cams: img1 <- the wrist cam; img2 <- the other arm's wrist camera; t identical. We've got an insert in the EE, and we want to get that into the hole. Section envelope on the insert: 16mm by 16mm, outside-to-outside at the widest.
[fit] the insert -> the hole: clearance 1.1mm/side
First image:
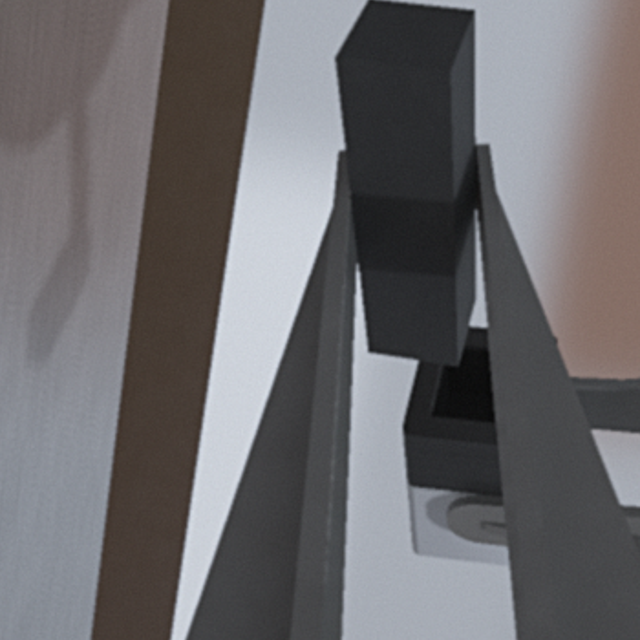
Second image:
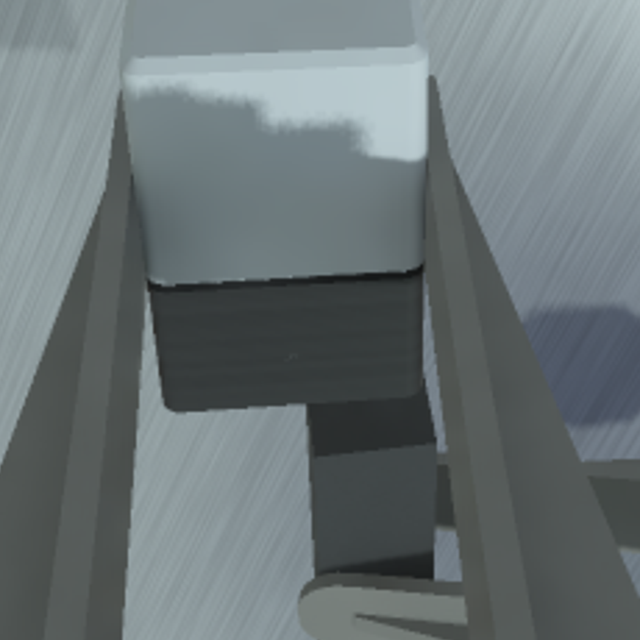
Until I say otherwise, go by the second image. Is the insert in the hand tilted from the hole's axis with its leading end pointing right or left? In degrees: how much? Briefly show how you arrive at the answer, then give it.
Leading end at (368, 403)
30 mm back along its center line: (370, 544)
If it were straight, that would be at (370, 544)
The difference has a component of 0.0 px right
At about 6.95 px/mm, that's 0.0 / 6.95 = 0.0 mm
Its rear end leans asin(0.0 / 30) = 0° that way
So: 0°

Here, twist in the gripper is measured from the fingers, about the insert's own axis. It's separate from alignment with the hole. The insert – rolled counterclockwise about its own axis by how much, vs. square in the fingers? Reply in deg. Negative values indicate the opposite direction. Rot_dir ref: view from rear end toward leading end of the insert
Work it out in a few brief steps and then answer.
Across its leading end, its midline runs from (308, 409) to (428, 396)
Square in the fingers, that would run from (309, 397) to (428, 408)
So it's rolled about 15° clockwise
So: -15

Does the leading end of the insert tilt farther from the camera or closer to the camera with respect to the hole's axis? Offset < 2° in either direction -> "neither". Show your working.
Leading end at (368, 403)
30 mm back along its center line: (370, 544)
If it were straight, that would be at (370, 544)
The difference has a component of 0.0 px closer to the camera
At about 5.85 px/mm, that's 0.0 / 5.85 = 0.0 mm
Its rear end leans asin(0.0 / 30) = 0° that way
So: neither

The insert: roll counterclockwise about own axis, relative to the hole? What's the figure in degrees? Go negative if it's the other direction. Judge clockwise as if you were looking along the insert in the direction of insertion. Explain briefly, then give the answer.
Across its leading end, its midline runs from (308, 409) to (428, 396)
Matched to the hole, that would run from (308, 407) to (428, 398)
So it's rolled about 3° clockwise
So: -3

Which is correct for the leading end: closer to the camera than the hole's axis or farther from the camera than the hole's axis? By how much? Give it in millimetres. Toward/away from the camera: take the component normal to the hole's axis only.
9.6 mm farther

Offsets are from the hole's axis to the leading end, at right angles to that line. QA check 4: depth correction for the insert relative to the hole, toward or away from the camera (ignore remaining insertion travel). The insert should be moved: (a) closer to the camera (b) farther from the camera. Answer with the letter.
a
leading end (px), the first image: (424, 324)
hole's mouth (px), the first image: (483, 382)
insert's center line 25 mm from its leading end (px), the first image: (418, 222)
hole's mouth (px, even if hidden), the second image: (291, 311)
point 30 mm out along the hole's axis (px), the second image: (300, 480)
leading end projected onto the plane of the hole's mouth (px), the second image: (366, 251)
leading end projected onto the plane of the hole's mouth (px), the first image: (429, 415)

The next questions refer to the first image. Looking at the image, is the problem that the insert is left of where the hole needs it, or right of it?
It's left of it.

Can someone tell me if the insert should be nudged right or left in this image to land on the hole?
It should be nudged right.
